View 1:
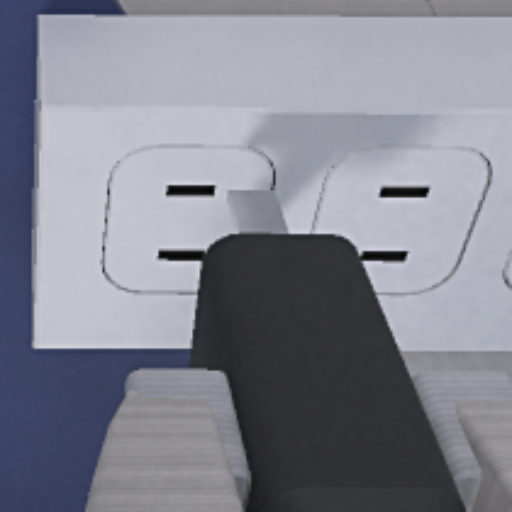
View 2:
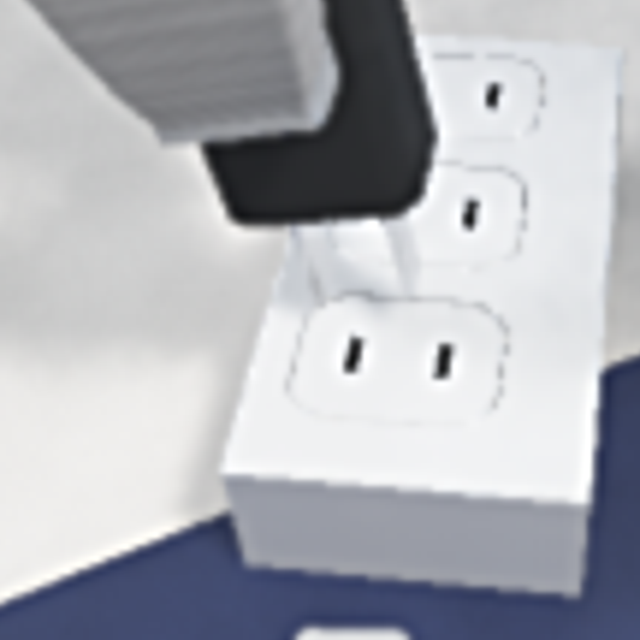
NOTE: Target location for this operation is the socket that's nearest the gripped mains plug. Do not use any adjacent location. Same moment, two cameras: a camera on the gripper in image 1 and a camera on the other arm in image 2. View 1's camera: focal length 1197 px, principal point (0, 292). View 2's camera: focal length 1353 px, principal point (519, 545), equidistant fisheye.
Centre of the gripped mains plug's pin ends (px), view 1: (244, 232)
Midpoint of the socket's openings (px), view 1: (185, 223)
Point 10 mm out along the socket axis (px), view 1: (192, 271)
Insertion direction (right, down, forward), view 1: [0.01, -0.71, 0.70]
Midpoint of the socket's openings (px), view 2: (398, 357)
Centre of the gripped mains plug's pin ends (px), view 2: (369, 284)
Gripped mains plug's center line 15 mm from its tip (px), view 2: (343, 204)
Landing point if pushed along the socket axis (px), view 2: (373, 319)
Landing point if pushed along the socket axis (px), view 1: (237, 199)
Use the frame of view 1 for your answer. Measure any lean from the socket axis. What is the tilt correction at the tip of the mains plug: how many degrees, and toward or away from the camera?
9° toward the camera
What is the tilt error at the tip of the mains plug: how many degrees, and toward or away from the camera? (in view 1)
9° away from the camera
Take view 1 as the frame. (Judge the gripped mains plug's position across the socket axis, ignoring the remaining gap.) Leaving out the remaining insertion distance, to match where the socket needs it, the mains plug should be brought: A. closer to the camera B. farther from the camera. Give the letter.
B
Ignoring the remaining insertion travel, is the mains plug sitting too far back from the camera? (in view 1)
No.
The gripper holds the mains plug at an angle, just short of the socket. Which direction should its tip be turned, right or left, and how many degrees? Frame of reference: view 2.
Left, 9 degrees
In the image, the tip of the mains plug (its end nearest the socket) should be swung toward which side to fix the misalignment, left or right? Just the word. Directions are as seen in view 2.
left
